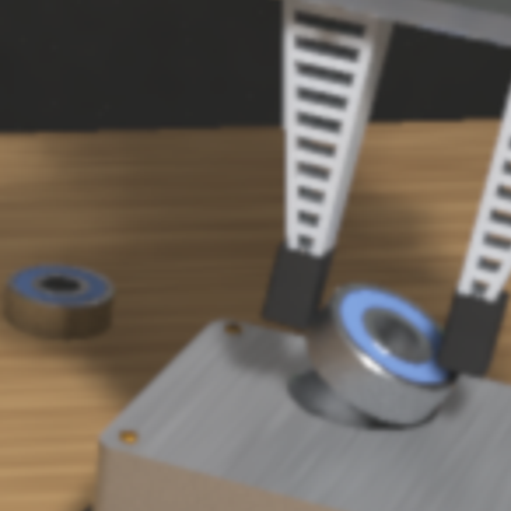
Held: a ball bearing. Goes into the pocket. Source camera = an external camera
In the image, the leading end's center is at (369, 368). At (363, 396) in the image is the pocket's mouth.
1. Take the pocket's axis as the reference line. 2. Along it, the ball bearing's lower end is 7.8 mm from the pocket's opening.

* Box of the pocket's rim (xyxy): [289, 365, 437, 429]
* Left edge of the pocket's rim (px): (289, 385)
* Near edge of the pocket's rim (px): (358, 427)
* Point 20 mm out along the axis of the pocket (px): (375, 308)
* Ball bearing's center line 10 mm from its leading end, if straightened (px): (375, 323)
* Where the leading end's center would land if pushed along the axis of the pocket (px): (364, 402)
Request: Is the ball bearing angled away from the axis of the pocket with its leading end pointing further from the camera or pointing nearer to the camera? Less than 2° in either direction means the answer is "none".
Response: Further
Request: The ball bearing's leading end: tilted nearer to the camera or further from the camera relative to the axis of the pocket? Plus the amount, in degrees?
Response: Further, 11°
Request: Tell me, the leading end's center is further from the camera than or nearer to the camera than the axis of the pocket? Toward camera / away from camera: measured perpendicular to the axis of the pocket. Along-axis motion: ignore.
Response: Nearer
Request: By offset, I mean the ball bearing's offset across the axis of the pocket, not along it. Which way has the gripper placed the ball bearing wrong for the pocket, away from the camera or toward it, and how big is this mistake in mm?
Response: Toward the camera, 3 mm.
